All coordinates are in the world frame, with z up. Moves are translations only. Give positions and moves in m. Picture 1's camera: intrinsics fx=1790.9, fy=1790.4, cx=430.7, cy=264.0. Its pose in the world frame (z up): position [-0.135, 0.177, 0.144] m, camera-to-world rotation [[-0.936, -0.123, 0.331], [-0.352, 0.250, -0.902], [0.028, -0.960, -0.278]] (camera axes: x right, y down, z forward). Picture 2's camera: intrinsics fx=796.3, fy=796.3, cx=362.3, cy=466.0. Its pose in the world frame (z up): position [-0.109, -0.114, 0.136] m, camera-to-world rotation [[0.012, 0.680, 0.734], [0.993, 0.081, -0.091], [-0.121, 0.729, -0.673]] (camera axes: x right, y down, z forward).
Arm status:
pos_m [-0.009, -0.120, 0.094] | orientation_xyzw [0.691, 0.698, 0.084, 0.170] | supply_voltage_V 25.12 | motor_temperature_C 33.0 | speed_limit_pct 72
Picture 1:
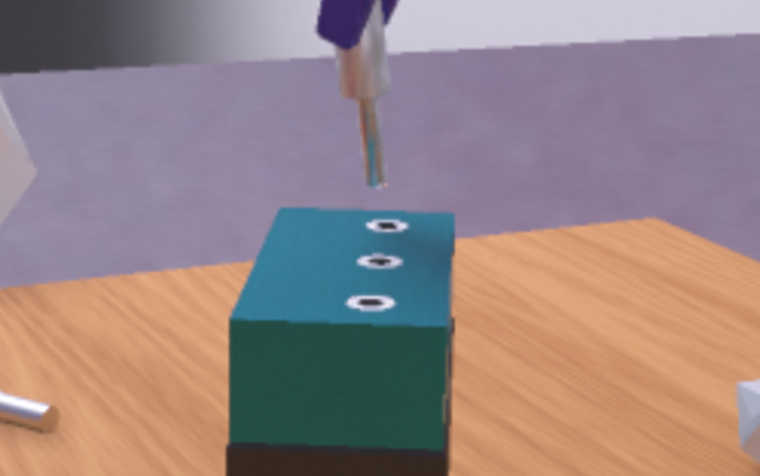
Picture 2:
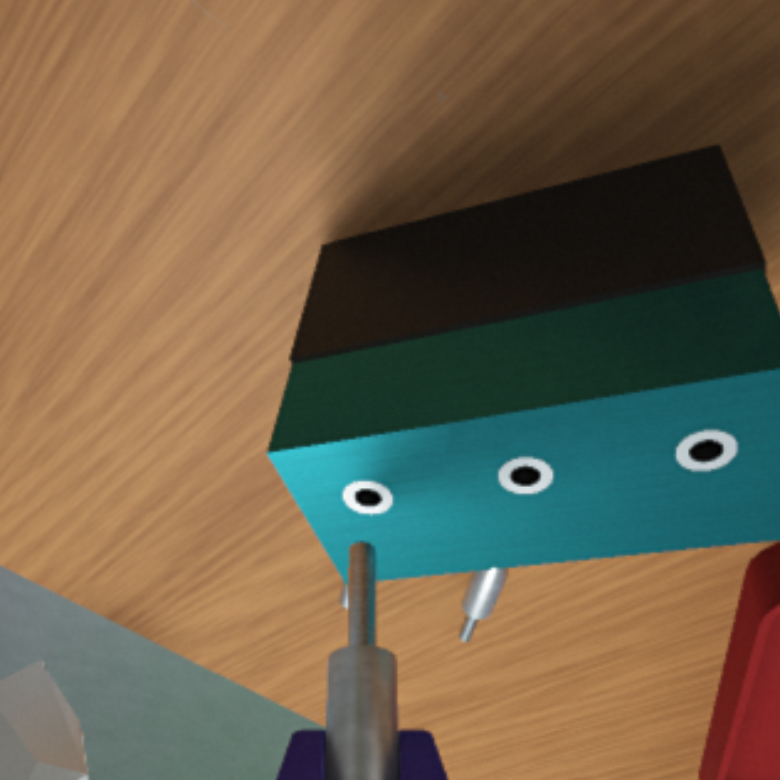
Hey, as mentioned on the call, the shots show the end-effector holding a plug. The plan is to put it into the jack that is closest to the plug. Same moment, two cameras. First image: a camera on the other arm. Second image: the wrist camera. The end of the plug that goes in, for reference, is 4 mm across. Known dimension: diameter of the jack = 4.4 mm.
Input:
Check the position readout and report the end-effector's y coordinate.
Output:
-0.120
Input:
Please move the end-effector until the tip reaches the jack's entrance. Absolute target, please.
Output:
[-0.011, -0.120, 0.086]
